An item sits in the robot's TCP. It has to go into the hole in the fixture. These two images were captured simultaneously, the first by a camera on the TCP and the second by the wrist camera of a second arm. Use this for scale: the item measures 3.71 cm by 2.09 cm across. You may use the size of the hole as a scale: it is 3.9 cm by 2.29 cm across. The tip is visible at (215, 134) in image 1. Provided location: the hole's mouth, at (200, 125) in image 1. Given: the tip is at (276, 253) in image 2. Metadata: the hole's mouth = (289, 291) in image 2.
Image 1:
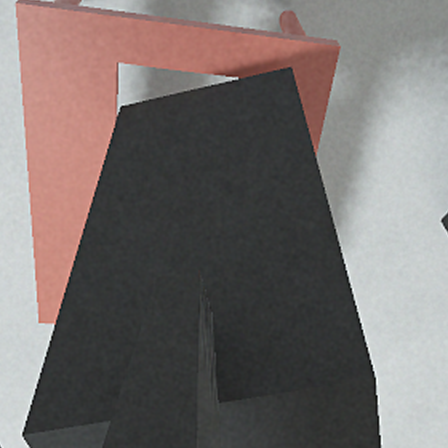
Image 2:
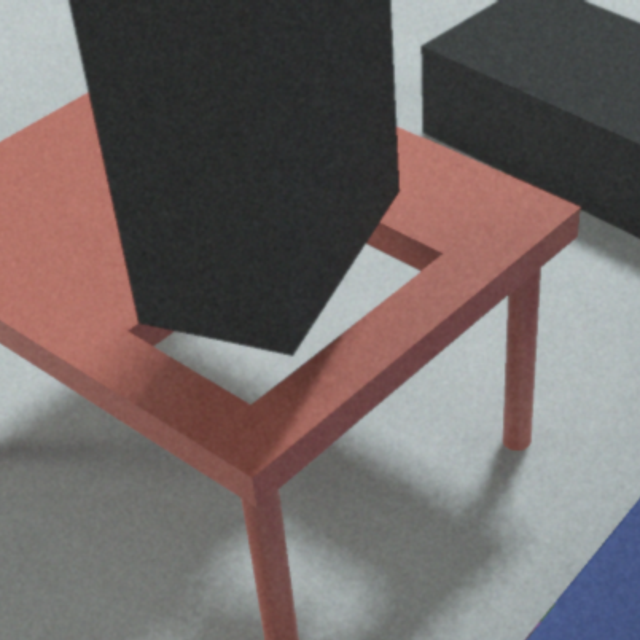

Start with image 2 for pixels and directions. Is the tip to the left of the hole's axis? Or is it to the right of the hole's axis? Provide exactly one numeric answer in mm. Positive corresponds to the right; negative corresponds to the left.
-1.3
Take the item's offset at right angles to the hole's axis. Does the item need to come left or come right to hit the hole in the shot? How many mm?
Right, 1.3 mm
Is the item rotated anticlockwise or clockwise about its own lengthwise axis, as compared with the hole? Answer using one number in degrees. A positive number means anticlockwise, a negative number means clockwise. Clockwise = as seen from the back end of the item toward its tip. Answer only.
19.6
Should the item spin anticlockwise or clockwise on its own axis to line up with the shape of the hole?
clockwise
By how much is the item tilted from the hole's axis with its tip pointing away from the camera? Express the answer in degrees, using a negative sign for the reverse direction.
-2.1
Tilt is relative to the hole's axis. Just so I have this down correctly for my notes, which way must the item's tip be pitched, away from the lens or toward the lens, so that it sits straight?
Away
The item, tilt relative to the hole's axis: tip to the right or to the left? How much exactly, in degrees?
right, 0.4 deg
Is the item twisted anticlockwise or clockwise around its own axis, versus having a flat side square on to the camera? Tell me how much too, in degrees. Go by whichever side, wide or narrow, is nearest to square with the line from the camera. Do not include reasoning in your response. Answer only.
clockwise, 28.0 deg
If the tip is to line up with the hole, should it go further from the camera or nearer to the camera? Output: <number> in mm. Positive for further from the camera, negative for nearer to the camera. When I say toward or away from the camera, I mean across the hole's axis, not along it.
3.3
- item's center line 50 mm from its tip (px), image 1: (215, 254)
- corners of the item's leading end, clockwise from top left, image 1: (120, 106), (291, 66), (304, 161), (148, 194)
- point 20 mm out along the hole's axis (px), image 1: (200, 159)
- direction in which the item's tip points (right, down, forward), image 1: [-0.01, -0.68, 0.74]
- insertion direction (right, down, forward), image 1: [-0.03, -0.66, 0.75]
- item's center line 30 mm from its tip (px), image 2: (249, 41)
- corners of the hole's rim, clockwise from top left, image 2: (127, 330), (323, 194), (443, 253), (250, 404)
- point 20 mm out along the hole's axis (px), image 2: (276, 168)
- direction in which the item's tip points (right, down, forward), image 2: [0.02, 0.71, 0.70]
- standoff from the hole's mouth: 9.1 mm
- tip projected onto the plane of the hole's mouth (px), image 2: (282, 307)
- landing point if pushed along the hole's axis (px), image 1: (214, 120)
